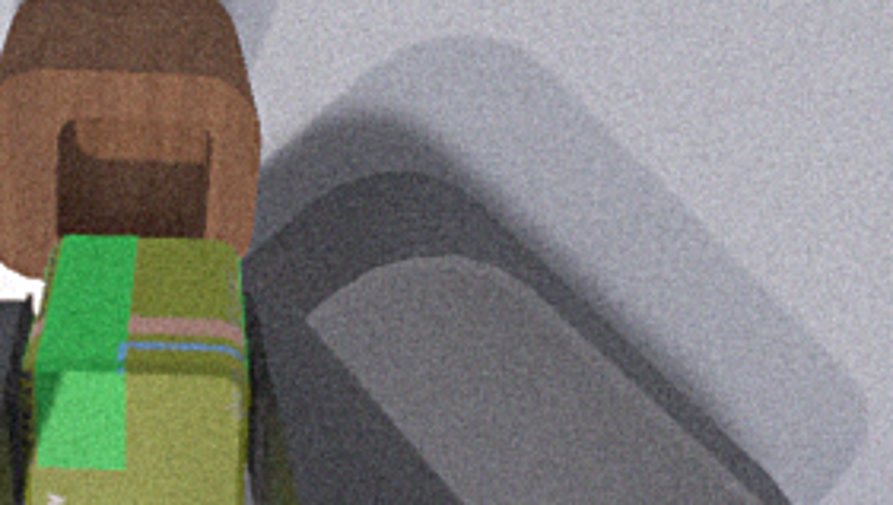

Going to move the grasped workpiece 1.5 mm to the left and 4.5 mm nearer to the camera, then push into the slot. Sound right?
No. That move goes the wrong way. Swing the grasped workpiece's tail end 3 degrees to the right, pivoting on its leading end. Turn it 3 degrees clockwise, as seen from its tail end. Shift the grasped workpiece 1.5 mm to the left and 4.5 mm further from the camera. Then slide it straight in.
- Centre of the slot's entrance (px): (132, 187)
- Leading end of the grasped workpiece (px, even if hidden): (144, 313)
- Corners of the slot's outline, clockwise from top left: (57, 115), (214, 122), (203, 255), (54, 249)
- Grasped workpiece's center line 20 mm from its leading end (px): (133, 452)
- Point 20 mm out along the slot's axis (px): (131, 271)
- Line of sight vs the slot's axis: 31 degrees
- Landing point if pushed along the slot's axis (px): (143, 159)
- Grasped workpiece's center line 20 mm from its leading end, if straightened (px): (146, 455)
